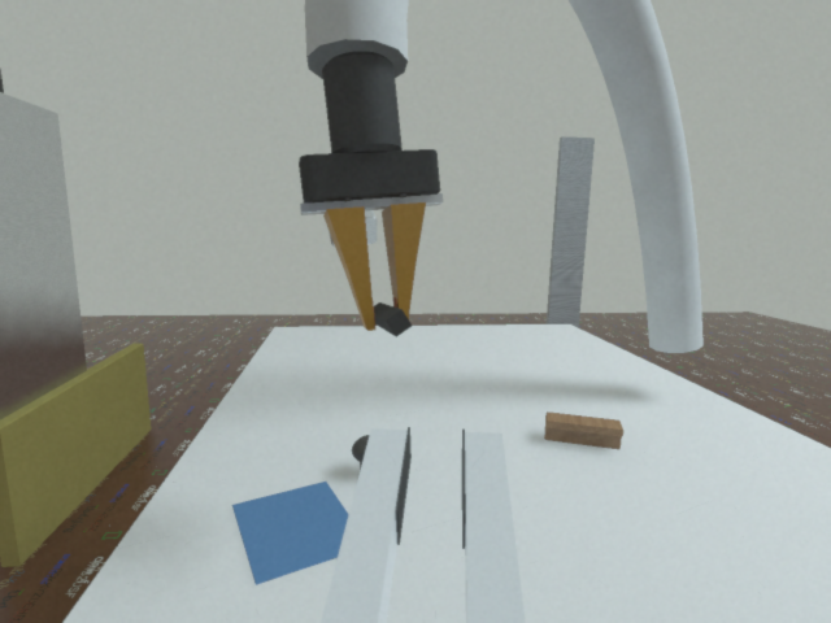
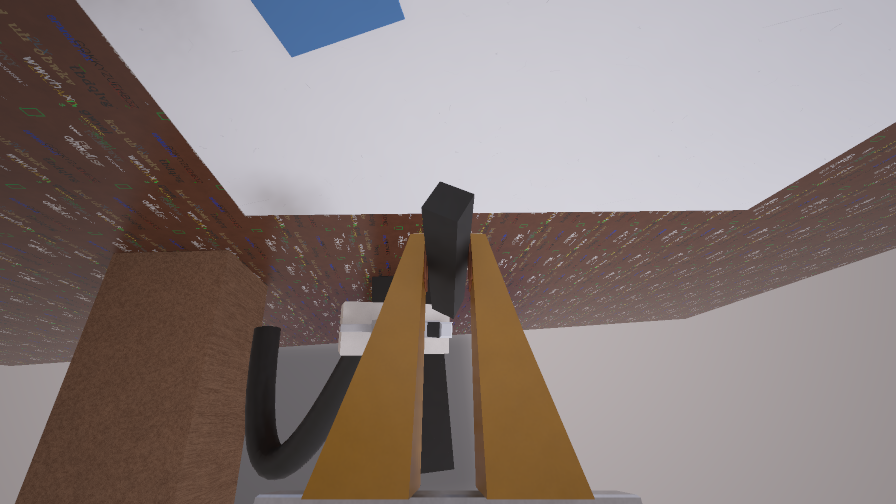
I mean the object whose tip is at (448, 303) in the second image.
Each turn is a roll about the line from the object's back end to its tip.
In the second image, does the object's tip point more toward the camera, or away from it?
Away

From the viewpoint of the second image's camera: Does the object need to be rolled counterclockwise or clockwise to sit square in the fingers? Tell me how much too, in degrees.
Counterclockwise, 27 deg
